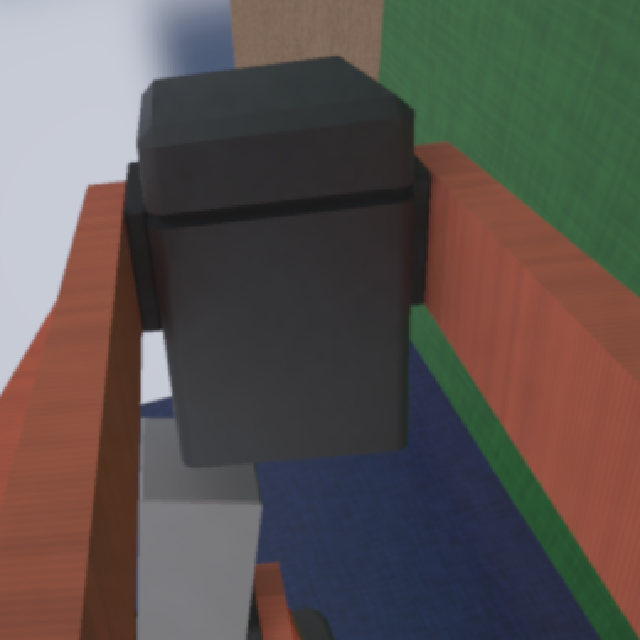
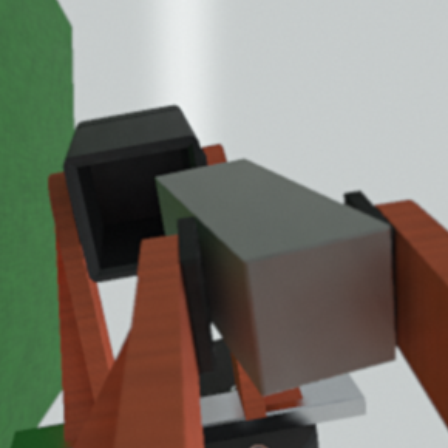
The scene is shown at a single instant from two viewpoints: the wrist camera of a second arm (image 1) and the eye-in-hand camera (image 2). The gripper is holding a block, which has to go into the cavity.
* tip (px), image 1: (197, 456)
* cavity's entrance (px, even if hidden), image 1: (277, 390)
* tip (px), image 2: (206, 211)
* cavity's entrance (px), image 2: (142, 212)
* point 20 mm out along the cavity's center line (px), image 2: (146, 248)
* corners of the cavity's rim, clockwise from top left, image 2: (75, 168), (188, 148), (204, 253), (99, 271)
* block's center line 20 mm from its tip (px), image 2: (240, 241)
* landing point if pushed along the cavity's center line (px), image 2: (199, 194)
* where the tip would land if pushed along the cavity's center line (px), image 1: (189, 391)

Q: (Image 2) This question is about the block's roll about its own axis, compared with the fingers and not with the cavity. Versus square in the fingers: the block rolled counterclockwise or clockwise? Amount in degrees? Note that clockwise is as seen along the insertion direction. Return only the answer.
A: 0.5 degrees counterclockwise

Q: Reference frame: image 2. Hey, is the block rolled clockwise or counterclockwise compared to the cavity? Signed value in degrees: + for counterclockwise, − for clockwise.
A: 0.0

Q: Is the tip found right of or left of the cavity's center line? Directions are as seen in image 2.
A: right

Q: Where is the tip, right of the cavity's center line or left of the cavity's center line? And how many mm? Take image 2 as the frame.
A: 11.8 mm right

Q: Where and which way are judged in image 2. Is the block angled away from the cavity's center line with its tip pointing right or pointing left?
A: left

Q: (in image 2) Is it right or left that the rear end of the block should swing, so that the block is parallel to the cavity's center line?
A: left

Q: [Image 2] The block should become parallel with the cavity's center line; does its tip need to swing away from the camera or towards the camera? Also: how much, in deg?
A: 2.5 degrees towards

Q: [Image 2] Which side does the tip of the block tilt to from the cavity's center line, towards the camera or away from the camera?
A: away

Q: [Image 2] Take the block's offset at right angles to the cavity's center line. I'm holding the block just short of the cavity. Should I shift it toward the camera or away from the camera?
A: I should shift it away from the camera.

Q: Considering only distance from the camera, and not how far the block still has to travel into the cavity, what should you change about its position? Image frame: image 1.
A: Move it closer to the camera

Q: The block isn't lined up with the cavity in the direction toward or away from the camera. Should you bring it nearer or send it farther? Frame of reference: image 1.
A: Nearer
